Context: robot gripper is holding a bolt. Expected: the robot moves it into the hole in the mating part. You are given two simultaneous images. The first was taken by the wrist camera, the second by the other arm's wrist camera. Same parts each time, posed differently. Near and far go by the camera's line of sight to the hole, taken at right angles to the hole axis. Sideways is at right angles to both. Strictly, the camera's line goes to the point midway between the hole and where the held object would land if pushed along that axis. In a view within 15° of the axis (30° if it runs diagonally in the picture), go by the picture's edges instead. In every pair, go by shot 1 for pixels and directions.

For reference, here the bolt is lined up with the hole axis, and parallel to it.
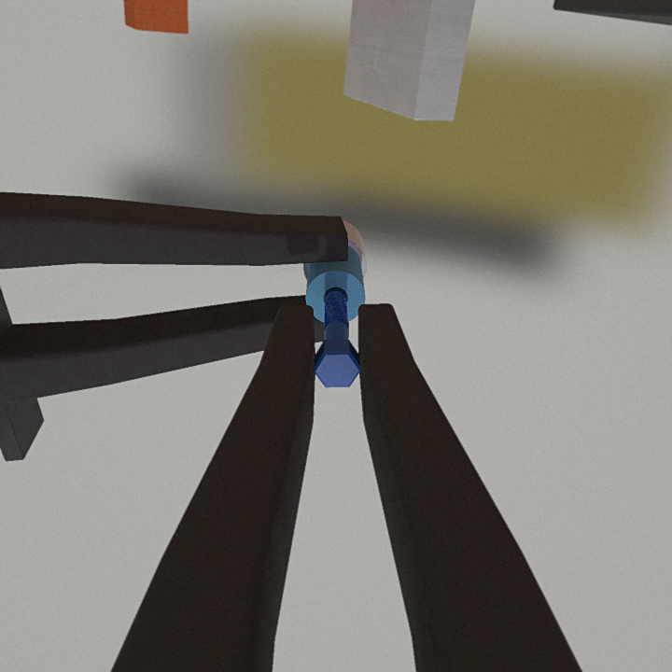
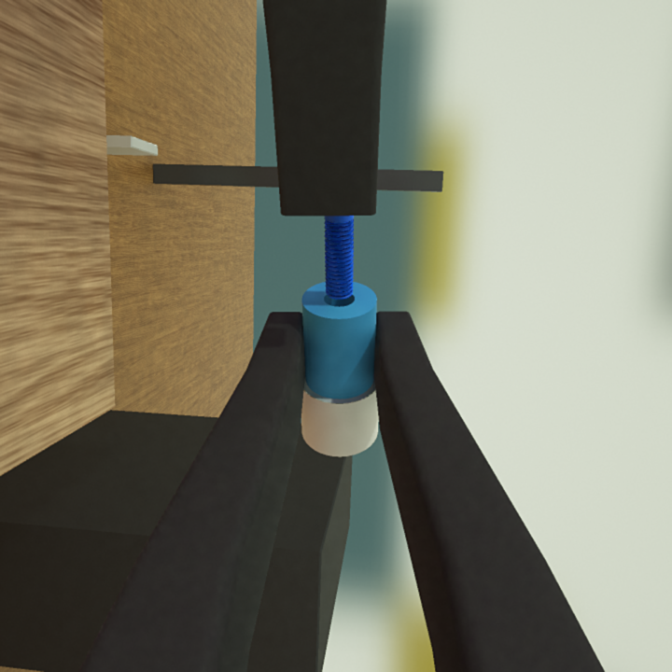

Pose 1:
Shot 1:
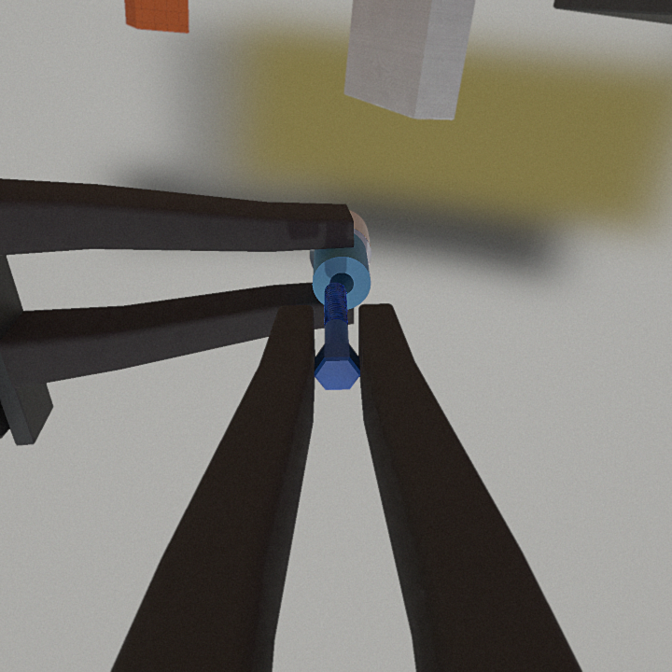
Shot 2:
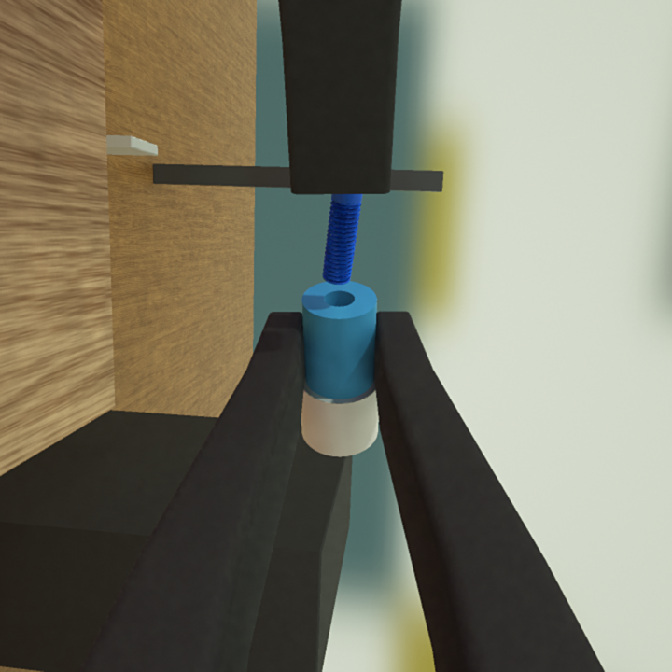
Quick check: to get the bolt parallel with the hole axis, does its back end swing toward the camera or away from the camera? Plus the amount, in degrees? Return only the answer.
7° toward
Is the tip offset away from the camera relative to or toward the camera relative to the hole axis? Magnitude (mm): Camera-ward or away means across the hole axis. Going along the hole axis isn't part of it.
0.6 mm toward
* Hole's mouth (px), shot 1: (341, 284)

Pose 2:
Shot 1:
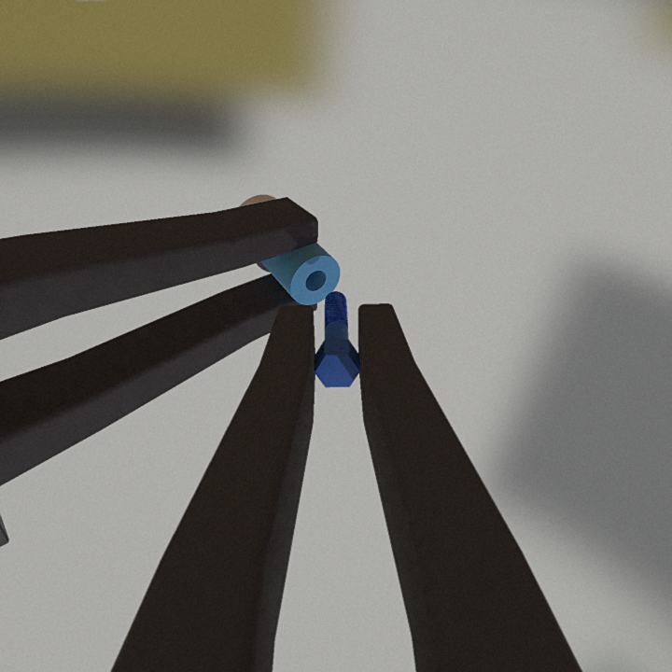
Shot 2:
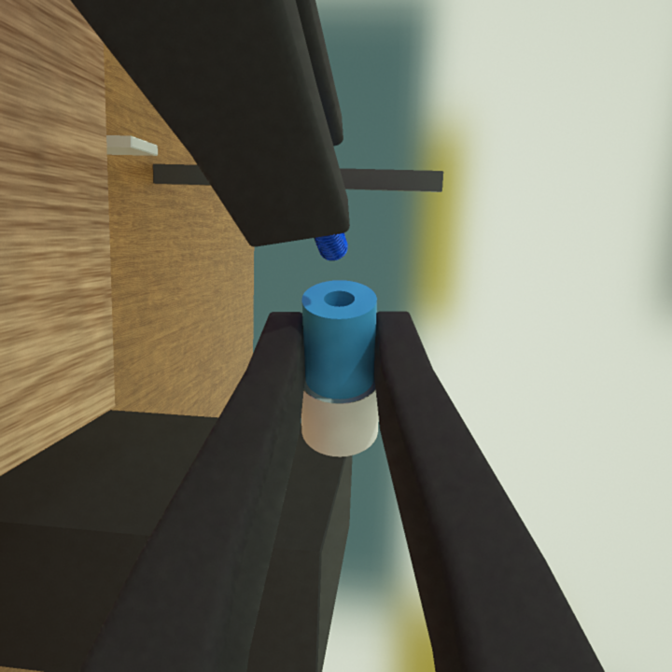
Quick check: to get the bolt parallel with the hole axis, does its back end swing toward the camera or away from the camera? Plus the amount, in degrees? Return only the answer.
27° away
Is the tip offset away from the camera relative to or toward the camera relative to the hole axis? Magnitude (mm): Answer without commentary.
1.3 mm toward
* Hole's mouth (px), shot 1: (315, 280)
